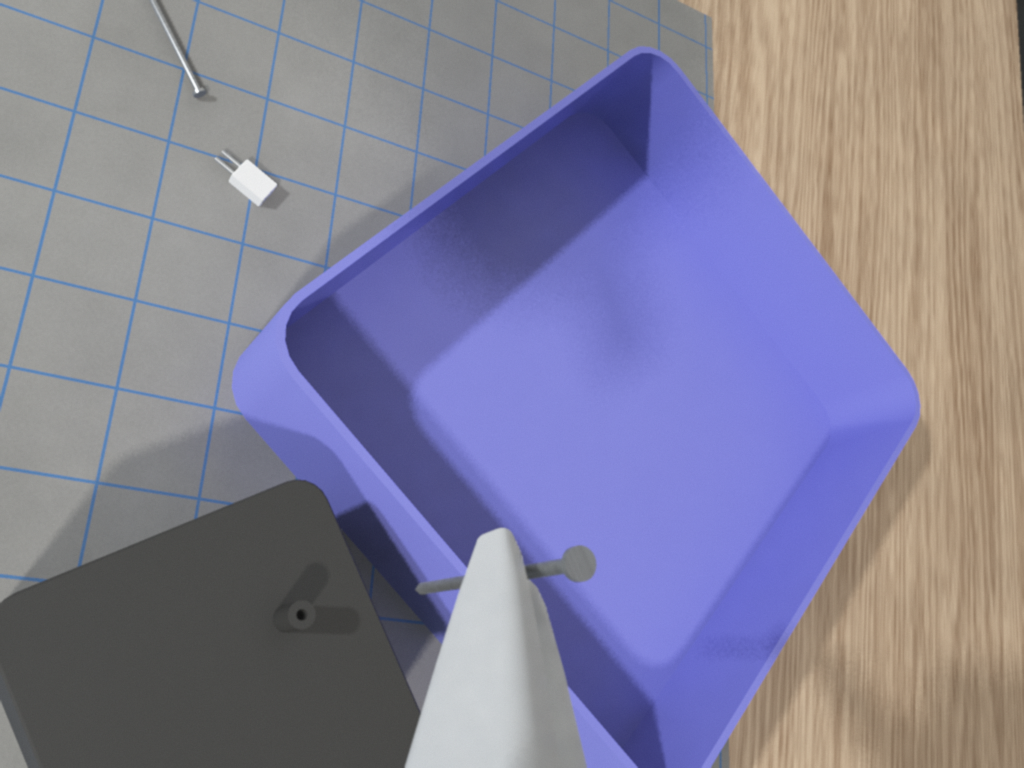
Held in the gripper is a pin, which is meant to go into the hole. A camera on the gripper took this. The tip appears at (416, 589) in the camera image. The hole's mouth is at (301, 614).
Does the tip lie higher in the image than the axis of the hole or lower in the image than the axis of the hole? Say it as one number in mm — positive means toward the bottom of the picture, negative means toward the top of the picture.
0.3

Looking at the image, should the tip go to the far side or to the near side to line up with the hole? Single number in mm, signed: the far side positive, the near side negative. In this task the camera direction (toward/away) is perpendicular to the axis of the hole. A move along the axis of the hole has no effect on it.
1.9

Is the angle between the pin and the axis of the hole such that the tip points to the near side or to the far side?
Far side

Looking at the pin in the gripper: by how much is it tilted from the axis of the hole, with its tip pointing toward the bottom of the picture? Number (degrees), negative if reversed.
-1

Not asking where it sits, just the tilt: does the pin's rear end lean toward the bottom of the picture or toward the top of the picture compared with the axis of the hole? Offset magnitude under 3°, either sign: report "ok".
ok

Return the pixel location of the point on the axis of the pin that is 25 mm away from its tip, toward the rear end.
(478, 579)

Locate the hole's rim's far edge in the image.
(307, 613)

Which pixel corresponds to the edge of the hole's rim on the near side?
(296, 616)

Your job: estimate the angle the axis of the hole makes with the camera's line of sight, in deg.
18°

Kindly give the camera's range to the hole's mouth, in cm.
22.3 cm

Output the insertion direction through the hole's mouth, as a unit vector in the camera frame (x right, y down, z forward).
[-0.49, 0.28, 0.83]

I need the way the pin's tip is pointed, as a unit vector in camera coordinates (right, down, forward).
[-0.44, 0.24, 0.86]

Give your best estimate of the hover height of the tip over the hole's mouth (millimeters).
66.2 mm

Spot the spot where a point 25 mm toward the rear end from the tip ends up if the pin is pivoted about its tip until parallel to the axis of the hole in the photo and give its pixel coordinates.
(487, 572)

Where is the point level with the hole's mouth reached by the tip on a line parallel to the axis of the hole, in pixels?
(293, 618)
